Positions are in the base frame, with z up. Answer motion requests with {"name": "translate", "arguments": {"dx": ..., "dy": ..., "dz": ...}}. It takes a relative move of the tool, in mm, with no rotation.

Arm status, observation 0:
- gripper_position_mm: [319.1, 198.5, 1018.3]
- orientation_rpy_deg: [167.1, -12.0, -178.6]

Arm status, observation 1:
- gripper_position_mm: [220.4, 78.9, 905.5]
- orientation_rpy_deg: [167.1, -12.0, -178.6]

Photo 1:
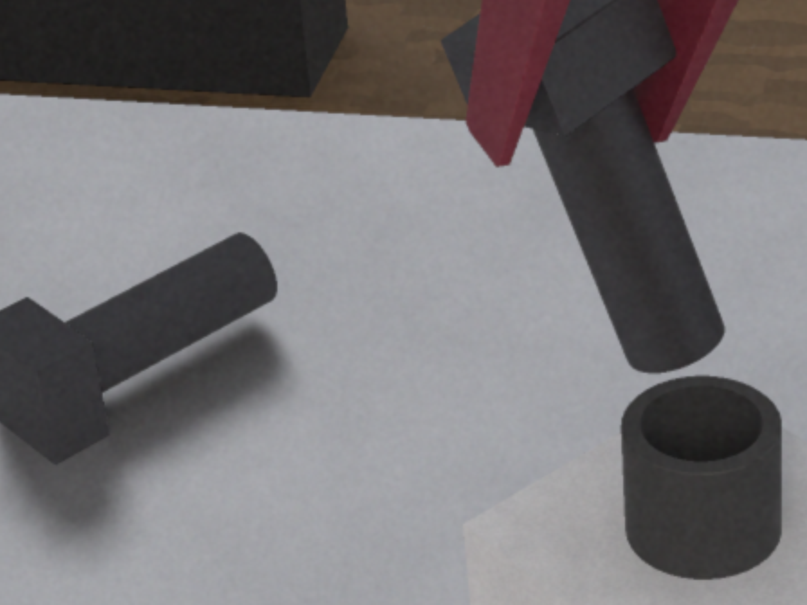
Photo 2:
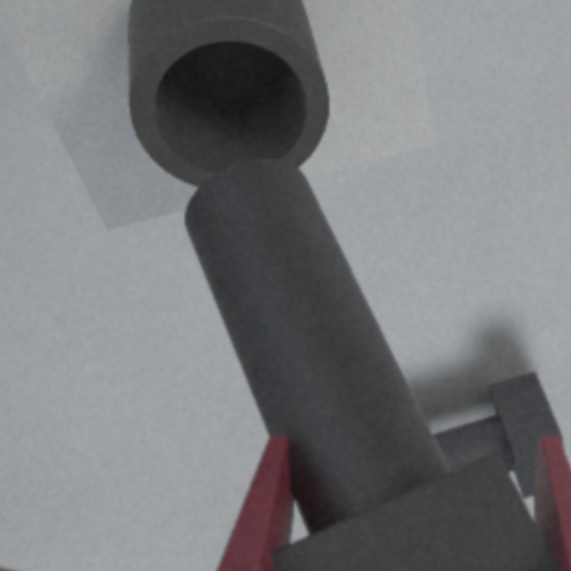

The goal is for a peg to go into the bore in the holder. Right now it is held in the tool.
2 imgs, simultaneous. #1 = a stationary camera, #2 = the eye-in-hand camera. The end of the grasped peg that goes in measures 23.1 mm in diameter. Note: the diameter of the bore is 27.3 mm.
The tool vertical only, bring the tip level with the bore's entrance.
{"name": "translate", "arguments": {"dx": 0.0, "dy": 0.0, "dz": -16.9}}
